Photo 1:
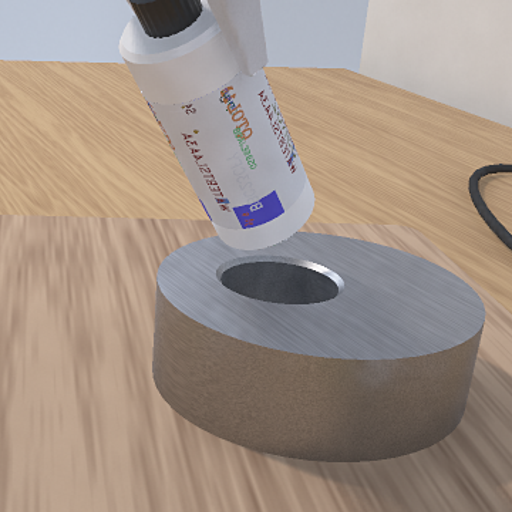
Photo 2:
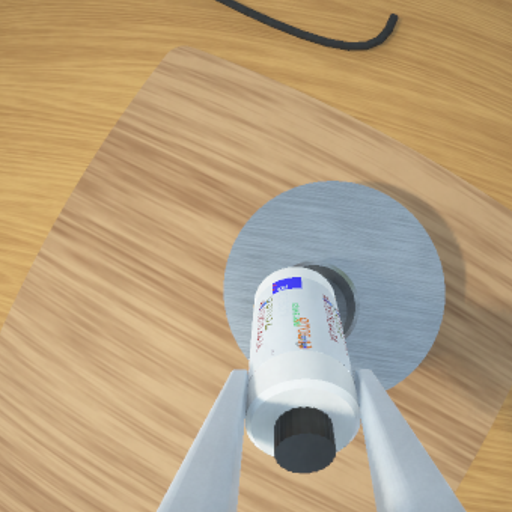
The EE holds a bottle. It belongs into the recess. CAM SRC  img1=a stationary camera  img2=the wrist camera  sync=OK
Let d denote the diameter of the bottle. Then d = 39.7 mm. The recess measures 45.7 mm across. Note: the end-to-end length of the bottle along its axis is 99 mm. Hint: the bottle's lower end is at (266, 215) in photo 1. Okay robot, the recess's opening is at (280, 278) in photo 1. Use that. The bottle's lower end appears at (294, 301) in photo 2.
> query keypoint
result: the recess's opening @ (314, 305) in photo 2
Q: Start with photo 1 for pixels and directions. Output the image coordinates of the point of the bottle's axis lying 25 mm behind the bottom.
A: (243, 166)
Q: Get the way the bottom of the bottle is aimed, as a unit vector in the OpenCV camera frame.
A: [0.33, 0.61, 0.72]
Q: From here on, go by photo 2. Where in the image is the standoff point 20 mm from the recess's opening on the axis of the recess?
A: (317, 302)
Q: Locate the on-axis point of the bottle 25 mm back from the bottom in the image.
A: (296, 329)
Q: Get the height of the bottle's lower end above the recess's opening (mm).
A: 21.8
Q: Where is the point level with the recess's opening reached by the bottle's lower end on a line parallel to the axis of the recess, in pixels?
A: (293, 305)
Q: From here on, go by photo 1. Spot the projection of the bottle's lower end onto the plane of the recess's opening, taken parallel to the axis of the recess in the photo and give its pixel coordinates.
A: (261, 268)
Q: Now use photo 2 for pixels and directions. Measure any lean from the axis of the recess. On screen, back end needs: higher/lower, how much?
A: Higher, 34.8°
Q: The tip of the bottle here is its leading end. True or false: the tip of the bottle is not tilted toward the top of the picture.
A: False
